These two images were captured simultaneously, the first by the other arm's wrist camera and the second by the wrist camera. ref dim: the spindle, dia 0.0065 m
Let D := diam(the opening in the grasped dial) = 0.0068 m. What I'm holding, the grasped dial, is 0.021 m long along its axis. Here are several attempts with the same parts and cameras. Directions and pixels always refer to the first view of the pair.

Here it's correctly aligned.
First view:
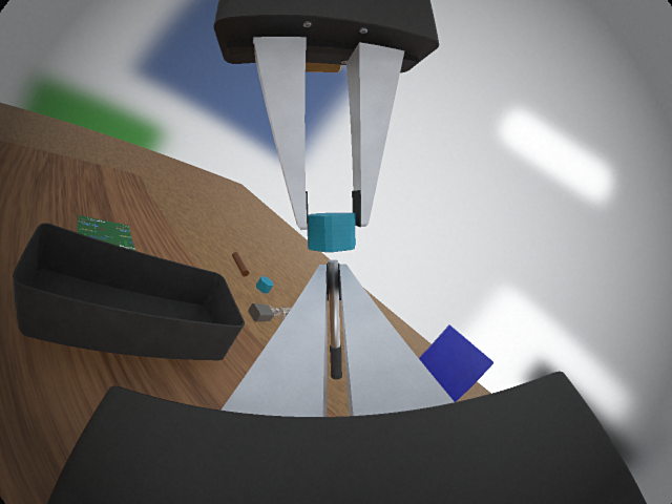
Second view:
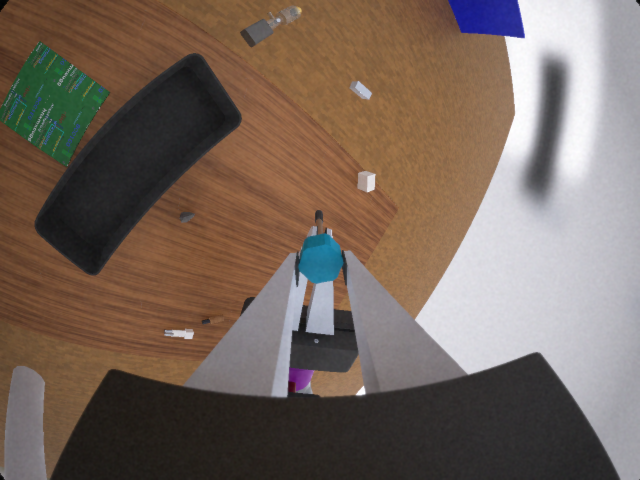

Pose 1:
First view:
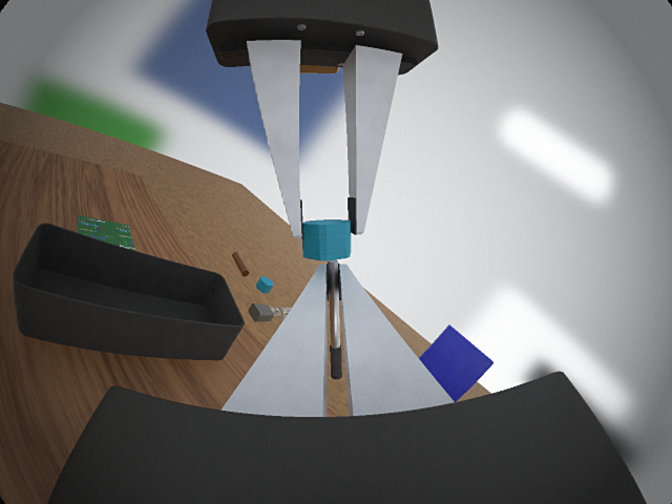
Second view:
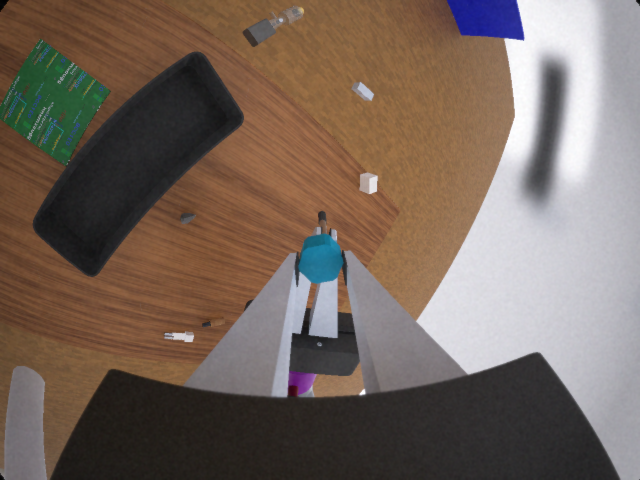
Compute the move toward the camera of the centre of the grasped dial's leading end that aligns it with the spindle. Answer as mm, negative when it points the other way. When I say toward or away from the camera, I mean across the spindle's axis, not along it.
-1.9
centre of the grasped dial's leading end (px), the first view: x=327, y=254
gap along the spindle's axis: 4.5 mm

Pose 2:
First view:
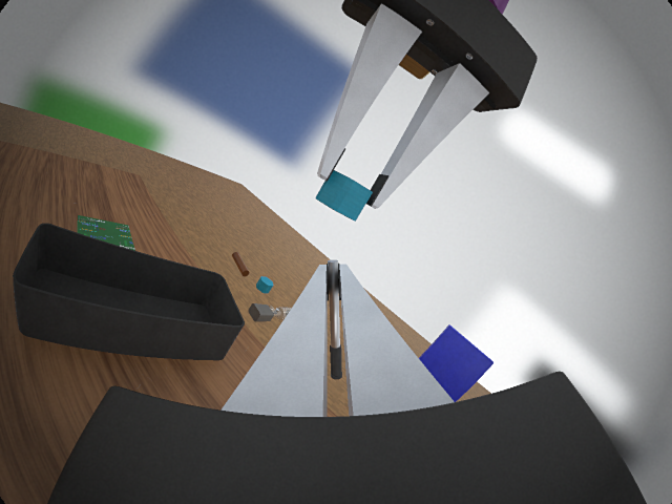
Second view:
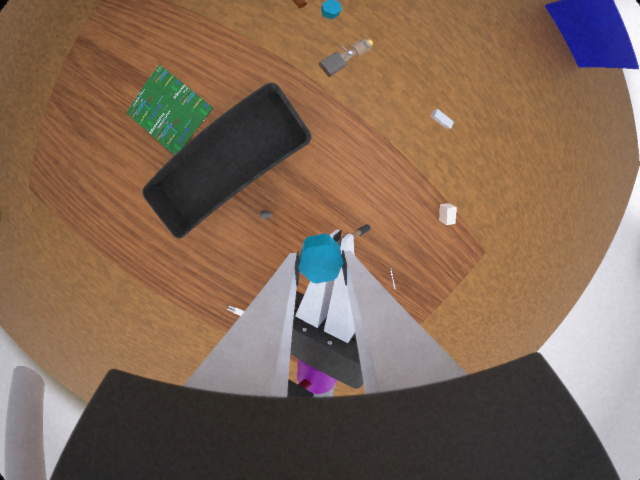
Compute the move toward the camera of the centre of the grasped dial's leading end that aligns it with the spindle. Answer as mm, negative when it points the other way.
+5.2
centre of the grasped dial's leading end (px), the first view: x=336, y=209
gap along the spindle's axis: 32.1 mm

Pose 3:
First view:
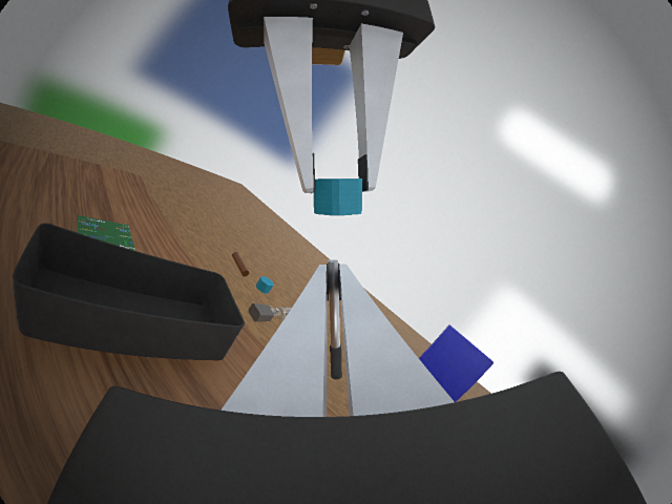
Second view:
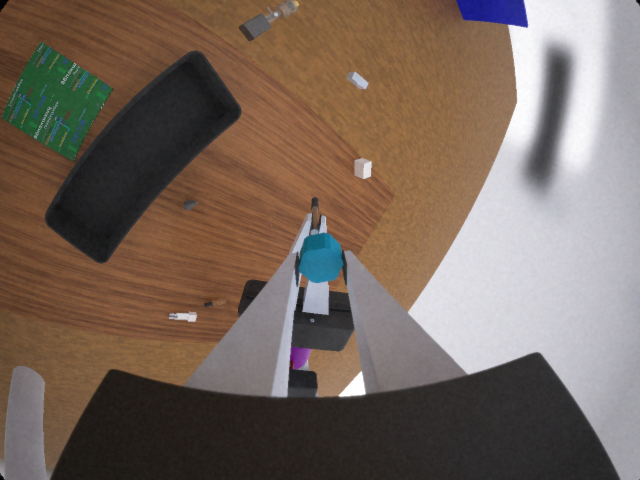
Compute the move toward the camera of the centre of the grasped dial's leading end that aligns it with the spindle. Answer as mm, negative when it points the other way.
+0.7
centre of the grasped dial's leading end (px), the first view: x=338, y=212
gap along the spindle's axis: 30.7 mm

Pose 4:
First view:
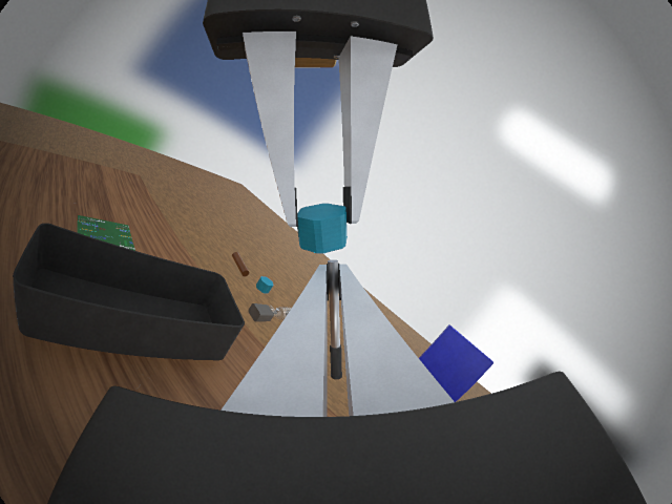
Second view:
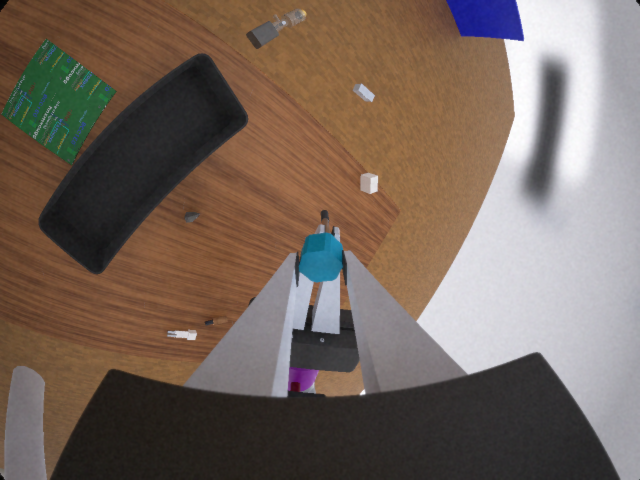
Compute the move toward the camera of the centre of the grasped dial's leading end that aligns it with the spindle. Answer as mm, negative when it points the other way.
+1.3
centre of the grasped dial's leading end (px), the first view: x=323, y=242
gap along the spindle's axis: 12.0 mm
